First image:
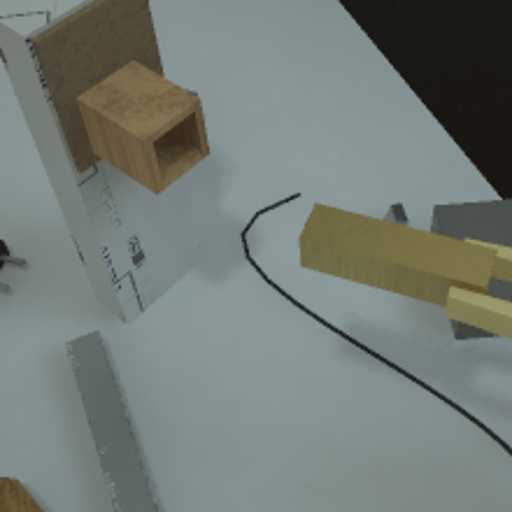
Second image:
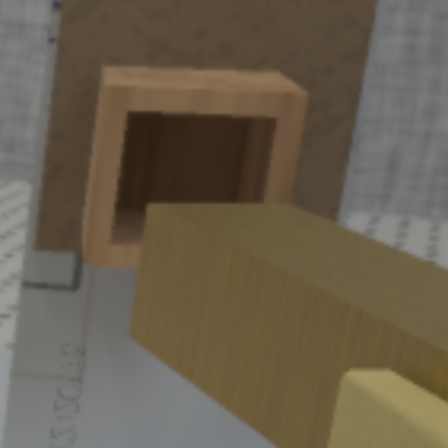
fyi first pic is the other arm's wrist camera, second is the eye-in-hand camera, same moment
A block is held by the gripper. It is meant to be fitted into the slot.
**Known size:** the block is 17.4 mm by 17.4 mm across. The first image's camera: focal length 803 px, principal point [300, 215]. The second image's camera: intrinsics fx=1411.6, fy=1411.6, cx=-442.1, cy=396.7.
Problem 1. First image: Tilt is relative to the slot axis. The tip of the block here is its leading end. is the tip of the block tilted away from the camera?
no
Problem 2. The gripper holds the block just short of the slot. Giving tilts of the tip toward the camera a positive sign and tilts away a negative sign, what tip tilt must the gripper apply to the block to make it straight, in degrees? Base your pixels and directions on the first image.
-12.2°
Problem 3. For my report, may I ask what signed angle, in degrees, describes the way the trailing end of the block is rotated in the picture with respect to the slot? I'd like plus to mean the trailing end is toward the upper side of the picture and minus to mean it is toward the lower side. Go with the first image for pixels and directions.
+16.4°
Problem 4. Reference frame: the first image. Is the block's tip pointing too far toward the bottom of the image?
Yes
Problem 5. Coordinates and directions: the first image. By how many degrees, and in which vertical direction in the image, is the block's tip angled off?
16.4° down
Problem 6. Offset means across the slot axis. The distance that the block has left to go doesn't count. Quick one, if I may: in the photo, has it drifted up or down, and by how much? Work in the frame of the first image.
Down, 2.4 mm
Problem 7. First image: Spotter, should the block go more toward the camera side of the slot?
No
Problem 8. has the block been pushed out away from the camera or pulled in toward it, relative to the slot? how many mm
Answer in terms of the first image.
pulled in toward the camera, 1.4 mm
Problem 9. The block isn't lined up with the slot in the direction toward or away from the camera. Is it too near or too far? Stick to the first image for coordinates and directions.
Too near
